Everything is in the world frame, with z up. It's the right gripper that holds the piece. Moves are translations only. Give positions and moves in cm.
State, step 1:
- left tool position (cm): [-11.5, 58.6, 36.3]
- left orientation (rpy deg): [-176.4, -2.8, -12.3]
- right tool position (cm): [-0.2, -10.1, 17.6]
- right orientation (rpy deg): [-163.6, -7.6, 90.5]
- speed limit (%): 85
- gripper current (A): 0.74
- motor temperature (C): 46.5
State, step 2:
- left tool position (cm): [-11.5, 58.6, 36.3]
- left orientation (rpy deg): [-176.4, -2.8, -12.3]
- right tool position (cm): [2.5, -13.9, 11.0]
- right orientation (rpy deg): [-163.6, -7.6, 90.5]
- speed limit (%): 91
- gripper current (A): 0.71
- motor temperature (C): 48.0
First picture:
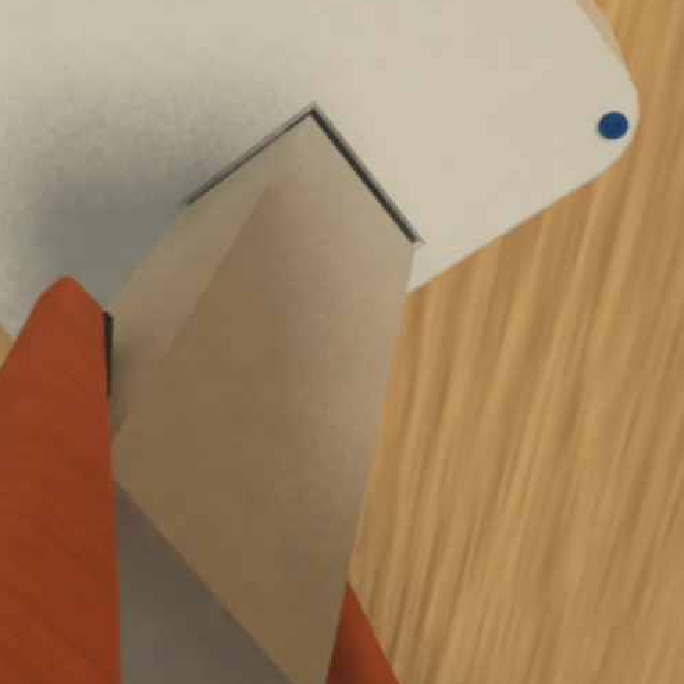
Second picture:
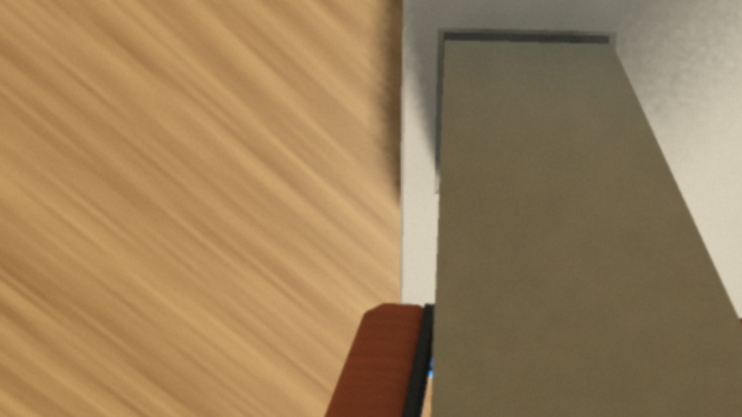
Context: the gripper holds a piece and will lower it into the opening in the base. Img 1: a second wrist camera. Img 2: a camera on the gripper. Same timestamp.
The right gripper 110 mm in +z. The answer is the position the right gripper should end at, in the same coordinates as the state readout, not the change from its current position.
[2.5, -13.9, 22.0]
